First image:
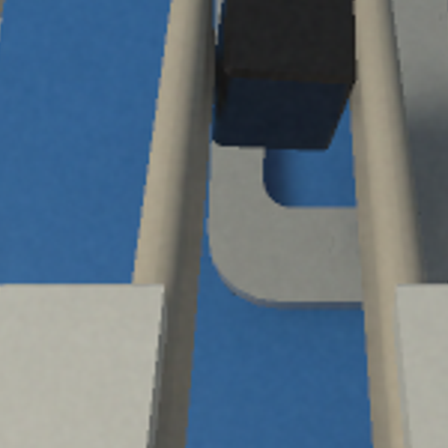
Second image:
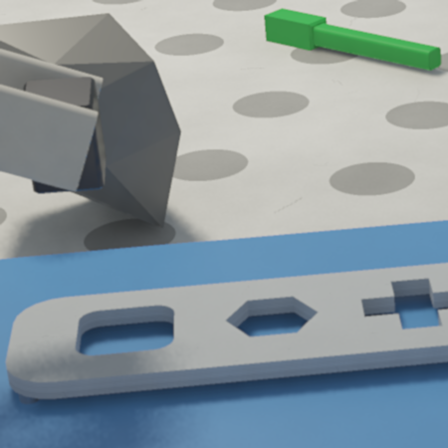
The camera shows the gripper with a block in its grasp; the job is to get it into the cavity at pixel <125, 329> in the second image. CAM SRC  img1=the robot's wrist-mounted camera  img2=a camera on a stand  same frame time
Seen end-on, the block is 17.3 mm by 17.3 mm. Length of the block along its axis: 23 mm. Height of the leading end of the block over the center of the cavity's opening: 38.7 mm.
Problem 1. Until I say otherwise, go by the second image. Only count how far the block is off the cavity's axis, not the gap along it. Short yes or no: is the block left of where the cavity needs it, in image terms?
Yes

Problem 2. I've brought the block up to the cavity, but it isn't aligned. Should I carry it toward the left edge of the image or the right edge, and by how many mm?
The right edge, 8 mm

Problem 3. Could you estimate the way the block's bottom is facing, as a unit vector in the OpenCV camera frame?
[0.03, 0.83, 0.55]

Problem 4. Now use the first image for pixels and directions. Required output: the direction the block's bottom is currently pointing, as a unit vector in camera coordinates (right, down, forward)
[-0.15, 0.50, 0.86]

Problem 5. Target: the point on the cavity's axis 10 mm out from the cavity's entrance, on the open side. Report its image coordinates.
(333,121)

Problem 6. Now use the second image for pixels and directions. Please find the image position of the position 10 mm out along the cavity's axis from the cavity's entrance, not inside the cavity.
(120,294)

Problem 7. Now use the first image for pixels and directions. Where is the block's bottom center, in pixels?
(271,97)

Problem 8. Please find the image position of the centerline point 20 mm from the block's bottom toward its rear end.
(288,30)

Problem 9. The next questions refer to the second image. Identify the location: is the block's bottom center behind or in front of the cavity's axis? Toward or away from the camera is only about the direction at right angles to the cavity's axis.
behind

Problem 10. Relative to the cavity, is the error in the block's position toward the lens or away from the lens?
Away from the lens

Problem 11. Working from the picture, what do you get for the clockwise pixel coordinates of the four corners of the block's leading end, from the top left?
(40,163), (103,158), (101,189), (36,194)

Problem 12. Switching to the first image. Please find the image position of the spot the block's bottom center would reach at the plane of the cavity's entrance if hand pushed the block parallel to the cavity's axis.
(272,192)

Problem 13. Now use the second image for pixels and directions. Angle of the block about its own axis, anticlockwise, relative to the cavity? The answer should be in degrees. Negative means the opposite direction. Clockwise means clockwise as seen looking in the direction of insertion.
0

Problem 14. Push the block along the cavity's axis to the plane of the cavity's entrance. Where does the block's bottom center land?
(90,314)

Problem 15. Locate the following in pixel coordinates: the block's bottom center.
(70,176)

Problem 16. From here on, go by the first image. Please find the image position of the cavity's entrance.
(330,144)

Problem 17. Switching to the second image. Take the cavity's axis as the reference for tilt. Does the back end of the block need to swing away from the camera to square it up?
Yes

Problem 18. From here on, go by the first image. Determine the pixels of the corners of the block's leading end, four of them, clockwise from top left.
(220,47), (322,54), (324,148), (216,142)

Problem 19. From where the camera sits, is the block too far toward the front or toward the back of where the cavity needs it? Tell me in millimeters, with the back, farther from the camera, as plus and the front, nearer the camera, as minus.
-10 mm

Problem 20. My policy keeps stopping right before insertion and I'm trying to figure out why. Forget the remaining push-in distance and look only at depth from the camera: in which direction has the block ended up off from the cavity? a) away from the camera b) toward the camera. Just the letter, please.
b

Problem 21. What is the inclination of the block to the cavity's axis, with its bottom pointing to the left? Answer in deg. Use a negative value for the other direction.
+7

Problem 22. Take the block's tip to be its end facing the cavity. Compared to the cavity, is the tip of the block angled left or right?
Left.
